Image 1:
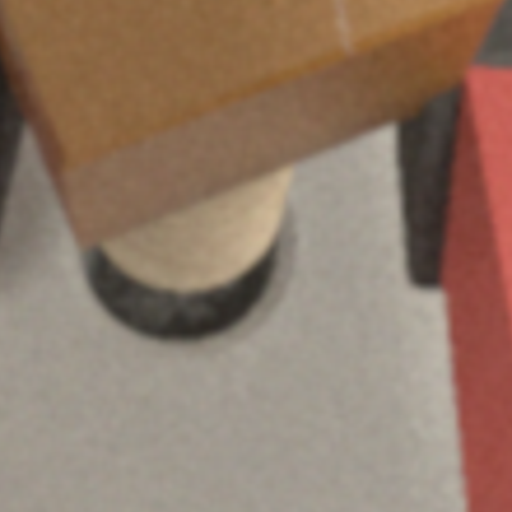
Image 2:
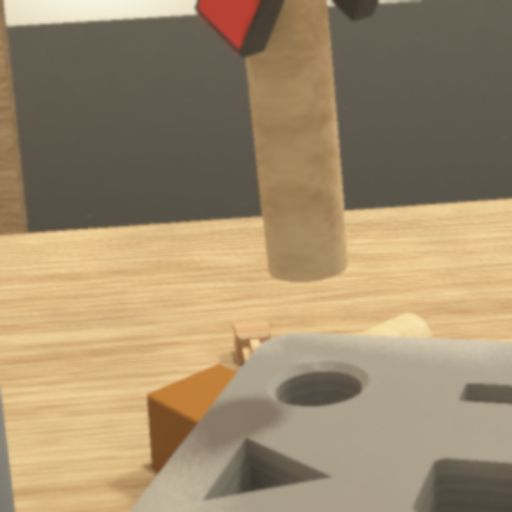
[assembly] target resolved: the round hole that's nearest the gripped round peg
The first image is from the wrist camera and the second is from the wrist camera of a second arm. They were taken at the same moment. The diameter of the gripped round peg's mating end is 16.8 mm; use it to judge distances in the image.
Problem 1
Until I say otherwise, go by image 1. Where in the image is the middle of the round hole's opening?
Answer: (178, 240)
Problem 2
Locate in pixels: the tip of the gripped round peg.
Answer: (184, 191)
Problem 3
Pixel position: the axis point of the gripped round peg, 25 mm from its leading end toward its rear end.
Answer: (185, 134)
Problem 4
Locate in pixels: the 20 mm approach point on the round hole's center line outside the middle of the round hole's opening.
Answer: (179, 205)
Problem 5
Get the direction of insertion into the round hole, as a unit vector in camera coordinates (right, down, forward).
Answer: [0.01, 0.25, 0.97]
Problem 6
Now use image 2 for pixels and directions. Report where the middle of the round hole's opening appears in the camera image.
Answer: (318, 383)
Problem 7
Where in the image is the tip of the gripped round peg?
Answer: (308, 267)
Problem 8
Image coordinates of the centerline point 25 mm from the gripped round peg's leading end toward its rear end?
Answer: (297, 152)
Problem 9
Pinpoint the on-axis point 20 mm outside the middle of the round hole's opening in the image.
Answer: (310, 298)
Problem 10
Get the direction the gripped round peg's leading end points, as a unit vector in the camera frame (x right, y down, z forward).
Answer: [0.11, 0.91, 0.41]
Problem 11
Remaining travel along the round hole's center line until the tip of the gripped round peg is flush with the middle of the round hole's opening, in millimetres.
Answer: 26.9 mm
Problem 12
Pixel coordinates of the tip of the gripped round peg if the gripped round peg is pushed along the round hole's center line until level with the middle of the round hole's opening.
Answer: (318, 382)
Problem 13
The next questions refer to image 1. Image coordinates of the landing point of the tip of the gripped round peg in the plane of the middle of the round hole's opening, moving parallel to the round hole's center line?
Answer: (182, 239)
